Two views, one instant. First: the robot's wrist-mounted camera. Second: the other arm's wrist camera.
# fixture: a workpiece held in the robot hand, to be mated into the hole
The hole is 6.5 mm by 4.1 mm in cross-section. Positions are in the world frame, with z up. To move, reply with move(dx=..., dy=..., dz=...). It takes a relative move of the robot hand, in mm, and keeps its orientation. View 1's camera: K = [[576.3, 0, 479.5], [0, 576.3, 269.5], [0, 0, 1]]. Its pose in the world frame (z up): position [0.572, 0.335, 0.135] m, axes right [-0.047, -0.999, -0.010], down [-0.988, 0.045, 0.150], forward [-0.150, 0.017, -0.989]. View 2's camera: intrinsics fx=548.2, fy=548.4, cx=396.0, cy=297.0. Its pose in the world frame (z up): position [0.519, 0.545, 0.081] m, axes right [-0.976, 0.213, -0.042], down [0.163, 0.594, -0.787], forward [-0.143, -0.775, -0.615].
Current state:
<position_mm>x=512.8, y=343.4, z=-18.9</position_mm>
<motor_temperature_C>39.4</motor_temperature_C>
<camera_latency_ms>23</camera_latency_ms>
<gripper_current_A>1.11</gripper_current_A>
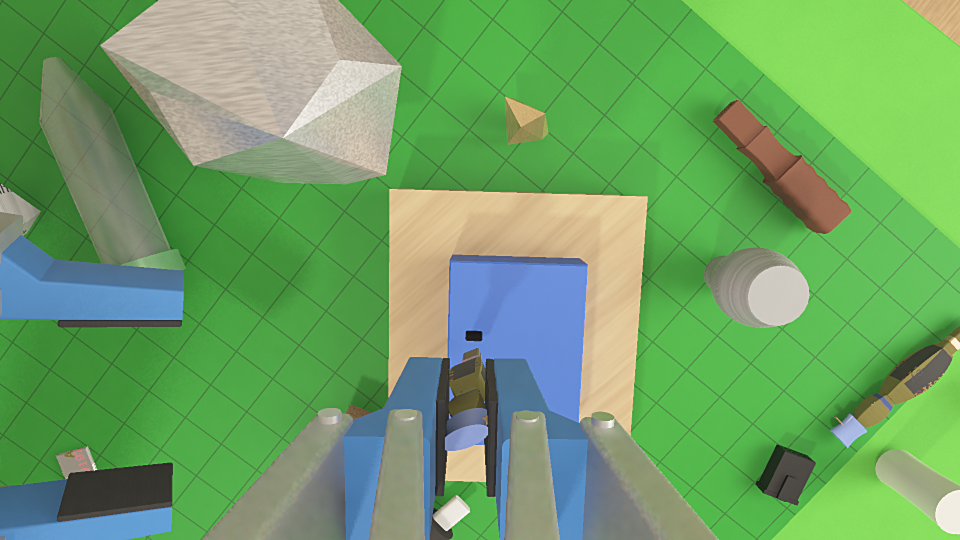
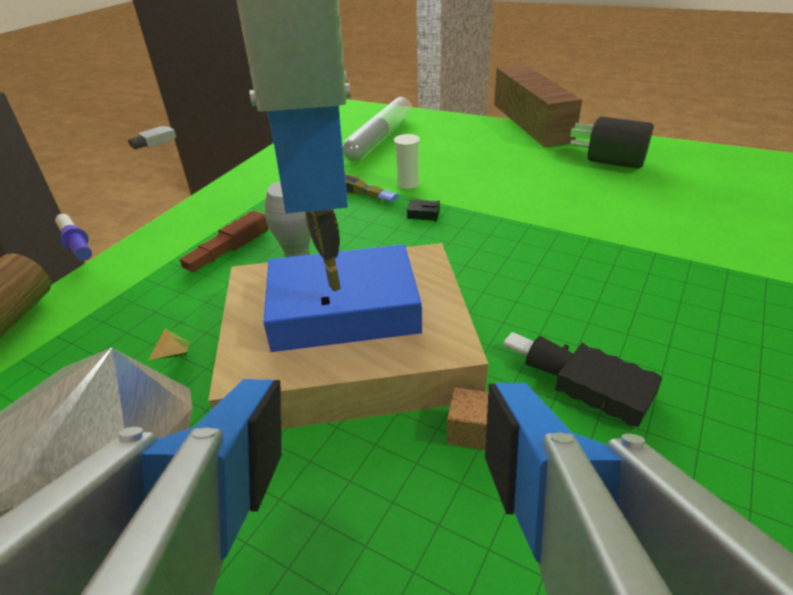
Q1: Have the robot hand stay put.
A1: move(dx=0.0, dy=0.0, dz=0.0)

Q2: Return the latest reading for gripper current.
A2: 1.11 A

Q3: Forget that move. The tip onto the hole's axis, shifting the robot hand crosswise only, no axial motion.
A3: move(dx=5.1, dy=-0.7, dz=0.0)
